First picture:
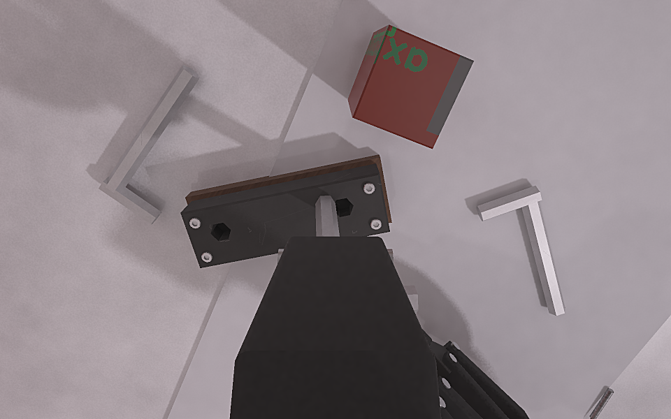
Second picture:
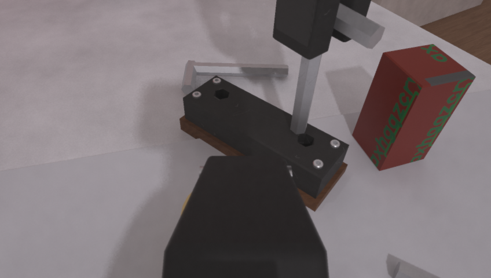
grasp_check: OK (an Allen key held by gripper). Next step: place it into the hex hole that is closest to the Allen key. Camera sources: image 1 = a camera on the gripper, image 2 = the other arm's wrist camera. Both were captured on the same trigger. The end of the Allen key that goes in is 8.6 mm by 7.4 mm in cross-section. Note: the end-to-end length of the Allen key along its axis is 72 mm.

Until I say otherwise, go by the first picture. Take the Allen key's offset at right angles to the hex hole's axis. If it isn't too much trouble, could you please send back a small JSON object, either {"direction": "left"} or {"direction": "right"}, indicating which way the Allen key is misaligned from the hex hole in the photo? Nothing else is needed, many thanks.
{"direction": "left"}
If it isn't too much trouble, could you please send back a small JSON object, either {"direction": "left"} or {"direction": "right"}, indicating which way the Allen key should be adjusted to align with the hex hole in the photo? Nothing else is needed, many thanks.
{"direction": "right"}
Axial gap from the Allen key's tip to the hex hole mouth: 0.6 mm
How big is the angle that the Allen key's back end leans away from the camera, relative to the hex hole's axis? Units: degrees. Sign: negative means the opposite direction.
6
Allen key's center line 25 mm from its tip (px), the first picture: [327, 231]
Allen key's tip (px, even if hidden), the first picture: [325, 203]
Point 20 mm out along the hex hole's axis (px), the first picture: [343, 225]
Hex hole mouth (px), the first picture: [343, 207]
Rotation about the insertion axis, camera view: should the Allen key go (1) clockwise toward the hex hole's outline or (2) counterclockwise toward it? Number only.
2
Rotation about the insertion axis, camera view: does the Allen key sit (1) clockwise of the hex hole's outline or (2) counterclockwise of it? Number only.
1
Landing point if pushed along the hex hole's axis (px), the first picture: [325, 202]
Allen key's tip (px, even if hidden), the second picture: [298, 128]
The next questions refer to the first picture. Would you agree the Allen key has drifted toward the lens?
Yes
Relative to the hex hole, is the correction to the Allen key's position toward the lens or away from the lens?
Away from the lens
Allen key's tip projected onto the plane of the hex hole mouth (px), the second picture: [298, 129]
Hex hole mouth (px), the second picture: [305, 140]
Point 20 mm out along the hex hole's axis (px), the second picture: [313, 109]
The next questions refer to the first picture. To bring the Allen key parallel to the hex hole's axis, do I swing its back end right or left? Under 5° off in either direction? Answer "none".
none
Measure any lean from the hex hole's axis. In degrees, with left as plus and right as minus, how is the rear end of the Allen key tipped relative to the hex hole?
-3°
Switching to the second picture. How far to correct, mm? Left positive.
-4.9 mm
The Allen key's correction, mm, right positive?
4.9 mm
